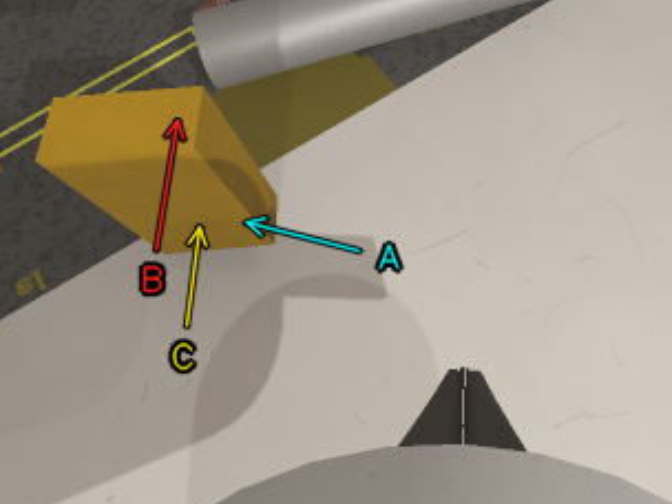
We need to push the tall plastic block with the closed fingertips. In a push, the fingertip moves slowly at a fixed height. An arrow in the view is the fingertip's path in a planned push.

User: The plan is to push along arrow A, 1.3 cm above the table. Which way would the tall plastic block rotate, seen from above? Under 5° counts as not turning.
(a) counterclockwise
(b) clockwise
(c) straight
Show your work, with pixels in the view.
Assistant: The push goes from (359, 250) to (246, 222).
In the view, it goes mostly left.
The center of mass is at (181, 182). Projected to the push's height, it's at (212, 214).
The push's line passes through the center of mass.
Pushing left, through the center of mass, slides it with almost no turn.
Answer: c
